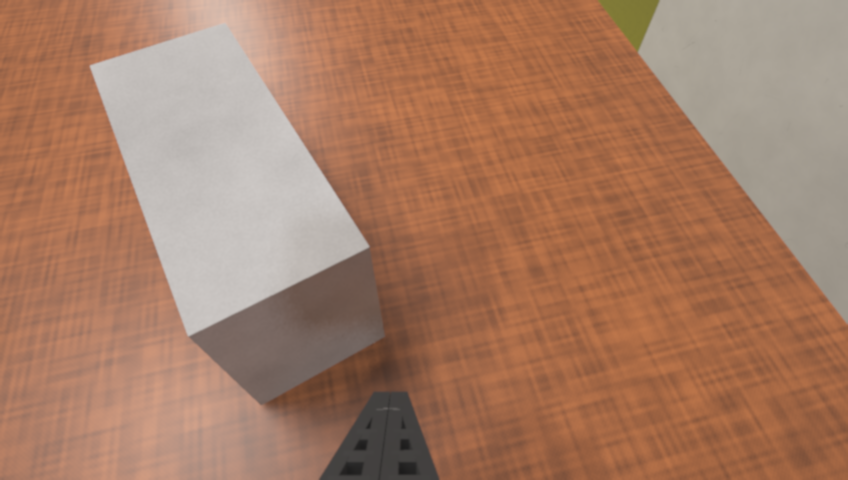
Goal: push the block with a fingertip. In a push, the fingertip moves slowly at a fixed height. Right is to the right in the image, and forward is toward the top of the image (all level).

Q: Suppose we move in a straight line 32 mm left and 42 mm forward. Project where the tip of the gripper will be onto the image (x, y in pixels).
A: (289, 261)

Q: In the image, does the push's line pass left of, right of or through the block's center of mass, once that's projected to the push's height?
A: Through it

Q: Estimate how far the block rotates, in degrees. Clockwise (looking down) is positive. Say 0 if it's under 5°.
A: 0
